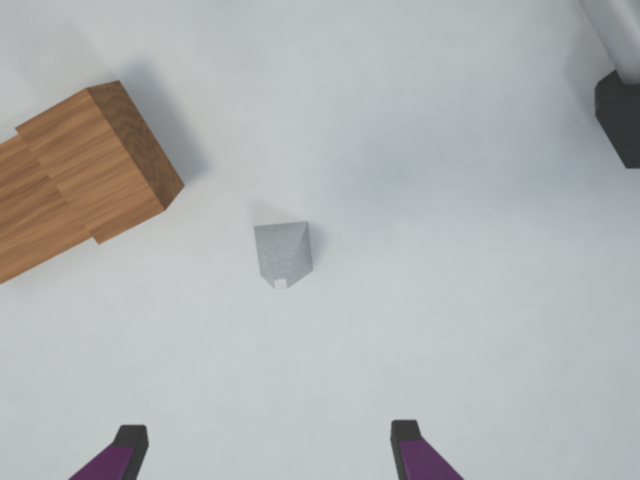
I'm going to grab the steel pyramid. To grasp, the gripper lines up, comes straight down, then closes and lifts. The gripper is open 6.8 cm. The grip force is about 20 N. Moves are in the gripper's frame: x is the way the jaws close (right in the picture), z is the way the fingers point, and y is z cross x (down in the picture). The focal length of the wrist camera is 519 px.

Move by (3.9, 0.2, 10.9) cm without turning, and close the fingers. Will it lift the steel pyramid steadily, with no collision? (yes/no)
no
